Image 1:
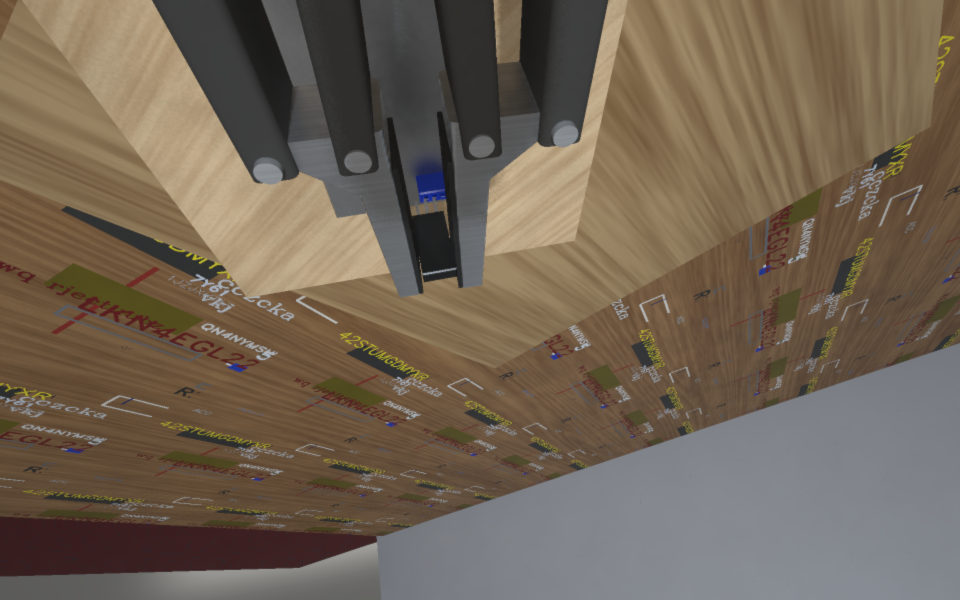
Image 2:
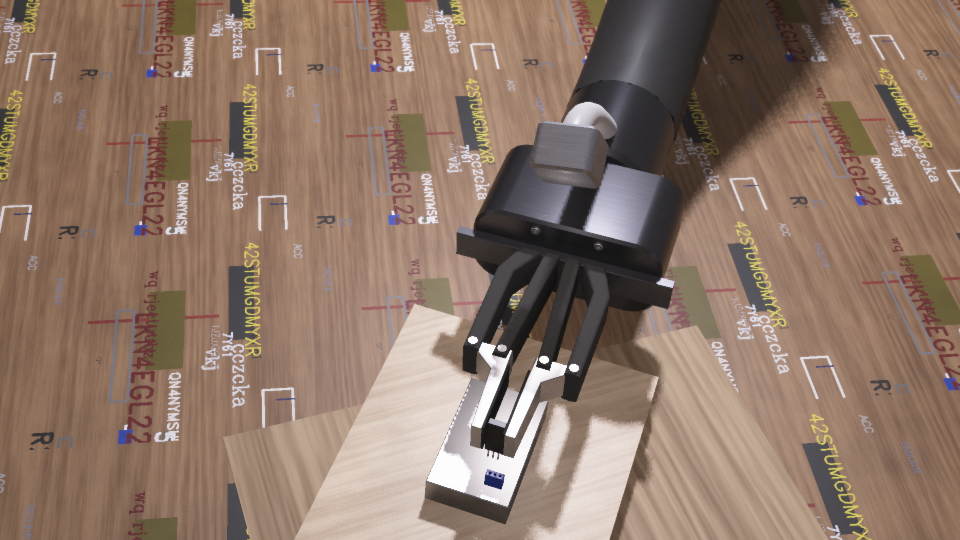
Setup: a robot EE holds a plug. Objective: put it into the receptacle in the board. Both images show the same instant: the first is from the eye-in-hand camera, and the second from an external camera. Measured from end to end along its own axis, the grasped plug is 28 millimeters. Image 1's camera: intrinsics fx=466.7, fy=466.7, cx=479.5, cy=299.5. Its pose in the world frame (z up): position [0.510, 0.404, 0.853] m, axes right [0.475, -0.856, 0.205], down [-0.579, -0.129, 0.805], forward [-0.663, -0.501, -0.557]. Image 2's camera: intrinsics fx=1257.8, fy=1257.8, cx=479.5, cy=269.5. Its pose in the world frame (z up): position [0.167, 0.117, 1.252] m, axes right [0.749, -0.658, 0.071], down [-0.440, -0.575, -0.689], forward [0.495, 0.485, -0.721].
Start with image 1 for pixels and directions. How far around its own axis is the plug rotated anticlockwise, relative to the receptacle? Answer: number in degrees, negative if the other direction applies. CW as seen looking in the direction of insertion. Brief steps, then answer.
Across its tip, its midline runs from (414, 201) to (435, 197)
Matched to the receptacle, that would run from (414, 201) to (435, 197)
So it's rolled about 0°
Answer: 0
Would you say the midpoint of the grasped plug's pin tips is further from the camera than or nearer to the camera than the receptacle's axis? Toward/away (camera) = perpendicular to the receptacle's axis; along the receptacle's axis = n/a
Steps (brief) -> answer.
Image 1: tip at (424, 199), receptacle at (434, 196)
Image 2: tip at (492, 457), receptacle at (495, 474)
Let g be the gap along the axis, d the offset away from image 1's camera, and s the offset to the right in image 1
s ≈ -3.0 mm
In image 1 it looks 0.2 mm out along the axis: 0.68 g + 0.73 d + 0.01 s = 0.2
In image 2 it looks 7.7 mm out along the axis: 0.57 g - 0.81 d - 0.12 s = 7.7
Solving: g = 5.7 mm, d = -5.0 mm
Answer: nearer
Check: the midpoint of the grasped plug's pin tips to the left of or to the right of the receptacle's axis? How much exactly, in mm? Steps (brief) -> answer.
Tip at (424, 199), receptacle at (434, 196)
Gap along the axis ≈ 5.8 mm
Pushed straight in, it lands at (422, 185)
Its miss has a component of 10.1 px to the left
Scale that way ≈ 3.41 px/mm
Offset = 10.1 / 3.41 = 3.0 mm
Answer: left, 3.0 mm
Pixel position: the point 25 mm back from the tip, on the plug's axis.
(438, 267)
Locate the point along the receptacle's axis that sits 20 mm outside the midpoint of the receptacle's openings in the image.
(445, 246)
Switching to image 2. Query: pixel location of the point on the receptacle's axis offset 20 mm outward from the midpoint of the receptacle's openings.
(498, 450)
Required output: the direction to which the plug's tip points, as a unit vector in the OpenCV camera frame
[-0.07, 0.69, 0.72]
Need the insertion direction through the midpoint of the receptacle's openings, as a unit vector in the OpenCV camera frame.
[-0.07, 0.69, 0.72]
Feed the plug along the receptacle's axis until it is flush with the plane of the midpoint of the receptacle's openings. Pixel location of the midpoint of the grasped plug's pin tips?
(491, 464)
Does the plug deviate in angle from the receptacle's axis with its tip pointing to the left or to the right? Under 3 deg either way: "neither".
neither
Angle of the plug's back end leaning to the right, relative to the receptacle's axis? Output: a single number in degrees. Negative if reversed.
0
